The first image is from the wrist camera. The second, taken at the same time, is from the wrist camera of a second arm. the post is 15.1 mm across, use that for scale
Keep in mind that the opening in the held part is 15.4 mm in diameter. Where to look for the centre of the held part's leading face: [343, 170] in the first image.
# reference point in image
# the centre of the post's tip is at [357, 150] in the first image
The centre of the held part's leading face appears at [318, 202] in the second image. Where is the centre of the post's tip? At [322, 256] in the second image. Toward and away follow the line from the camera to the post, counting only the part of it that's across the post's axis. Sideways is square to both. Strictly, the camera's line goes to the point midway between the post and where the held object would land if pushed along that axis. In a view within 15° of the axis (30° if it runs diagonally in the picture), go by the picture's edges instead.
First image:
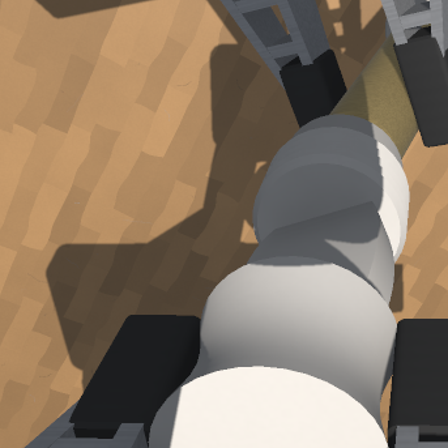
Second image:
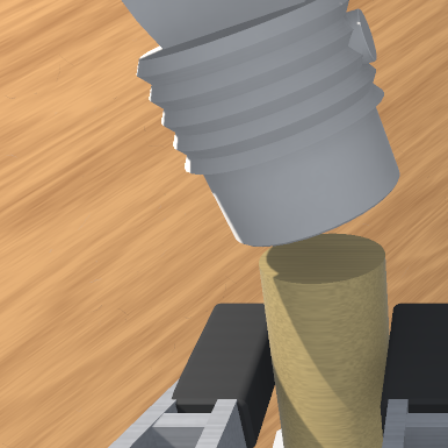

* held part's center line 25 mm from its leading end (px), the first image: [326, 242]
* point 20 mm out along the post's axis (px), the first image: [315, 214]
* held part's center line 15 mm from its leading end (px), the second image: [264, 78]
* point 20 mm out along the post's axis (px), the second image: [307, 88]
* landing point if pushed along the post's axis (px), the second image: [323, 256]
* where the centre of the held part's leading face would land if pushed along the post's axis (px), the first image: [357, 150]

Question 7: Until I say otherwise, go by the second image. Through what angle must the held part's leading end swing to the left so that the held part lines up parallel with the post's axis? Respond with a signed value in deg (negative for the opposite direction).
+17

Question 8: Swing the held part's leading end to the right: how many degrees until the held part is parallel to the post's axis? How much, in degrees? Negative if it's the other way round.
-17

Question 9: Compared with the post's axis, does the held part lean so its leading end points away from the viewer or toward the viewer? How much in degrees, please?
0 degrees

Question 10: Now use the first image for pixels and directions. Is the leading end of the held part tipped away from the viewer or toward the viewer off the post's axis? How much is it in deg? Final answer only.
15 degrees away

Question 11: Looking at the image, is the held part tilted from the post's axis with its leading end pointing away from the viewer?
yes
